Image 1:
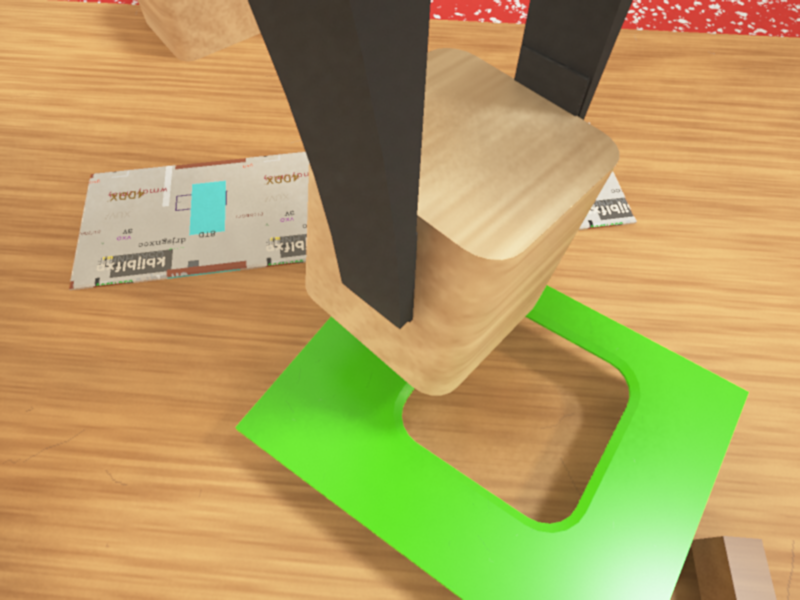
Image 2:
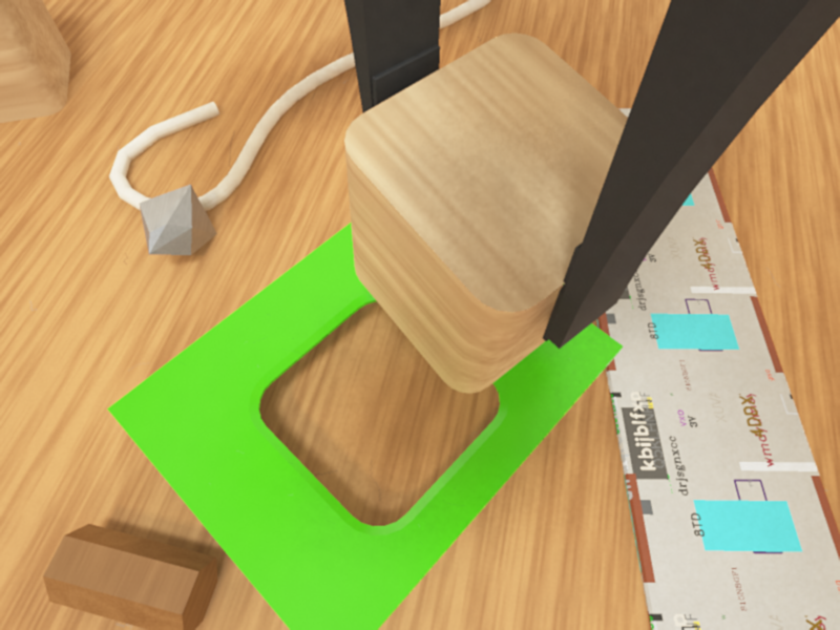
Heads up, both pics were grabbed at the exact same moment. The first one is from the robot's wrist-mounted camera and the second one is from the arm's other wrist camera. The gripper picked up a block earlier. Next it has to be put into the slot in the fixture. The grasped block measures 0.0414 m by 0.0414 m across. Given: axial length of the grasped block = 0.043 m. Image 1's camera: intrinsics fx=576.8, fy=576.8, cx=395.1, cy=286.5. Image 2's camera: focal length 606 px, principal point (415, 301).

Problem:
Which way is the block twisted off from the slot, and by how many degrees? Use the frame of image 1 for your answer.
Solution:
Clockwise, 7°

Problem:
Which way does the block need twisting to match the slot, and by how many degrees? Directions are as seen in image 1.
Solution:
Counterclockwise, 7°

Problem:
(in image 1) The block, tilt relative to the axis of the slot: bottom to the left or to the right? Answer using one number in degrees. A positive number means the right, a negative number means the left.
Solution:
-7

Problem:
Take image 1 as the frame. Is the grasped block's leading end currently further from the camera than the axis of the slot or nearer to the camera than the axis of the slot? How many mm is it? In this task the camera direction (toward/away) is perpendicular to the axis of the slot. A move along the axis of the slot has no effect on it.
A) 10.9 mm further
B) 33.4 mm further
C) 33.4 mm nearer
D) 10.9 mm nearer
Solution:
A

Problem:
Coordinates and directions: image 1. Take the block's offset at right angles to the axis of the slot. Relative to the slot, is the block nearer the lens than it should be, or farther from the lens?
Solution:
Farther

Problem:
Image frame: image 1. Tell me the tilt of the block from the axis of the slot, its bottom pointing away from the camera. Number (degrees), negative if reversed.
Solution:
-7

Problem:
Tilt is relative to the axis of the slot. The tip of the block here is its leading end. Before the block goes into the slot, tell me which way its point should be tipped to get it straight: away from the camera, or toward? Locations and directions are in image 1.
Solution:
Away
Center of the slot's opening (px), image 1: (518, 399)
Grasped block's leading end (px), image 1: (424, 287)
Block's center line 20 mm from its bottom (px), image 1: (442, 228)
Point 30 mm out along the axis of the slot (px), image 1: (545, 342)
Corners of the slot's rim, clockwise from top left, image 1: (483, 289), (642, 377), (561, 538), (388, 422)
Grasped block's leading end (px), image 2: (474, 276)
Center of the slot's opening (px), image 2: (379, 399)
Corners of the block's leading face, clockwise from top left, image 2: (342, 260), (482, 168), (605, 292), (464, 405)
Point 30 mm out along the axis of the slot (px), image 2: (371, 336)
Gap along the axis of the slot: 21.5 mm
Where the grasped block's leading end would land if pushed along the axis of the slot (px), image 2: (467, 325)
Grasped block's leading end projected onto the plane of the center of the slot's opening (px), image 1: (421, 332)

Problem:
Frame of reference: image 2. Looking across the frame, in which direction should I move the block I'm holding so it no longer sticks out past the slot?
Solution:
To the left.

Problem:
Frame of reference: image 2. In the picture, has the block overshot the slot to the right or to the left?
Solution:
It has overshot to the right.

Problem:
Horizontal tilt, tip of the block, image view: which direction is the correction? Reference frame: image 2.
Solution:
Right

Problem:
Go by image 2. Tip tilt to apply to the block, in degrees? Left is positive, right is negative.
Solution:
-3°

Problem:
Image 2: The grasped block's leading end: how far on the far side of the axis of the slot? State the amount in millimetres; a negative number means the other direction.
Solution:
+20.6

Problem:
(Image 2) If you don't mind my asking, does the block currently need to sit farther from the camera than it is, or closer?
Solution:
closer
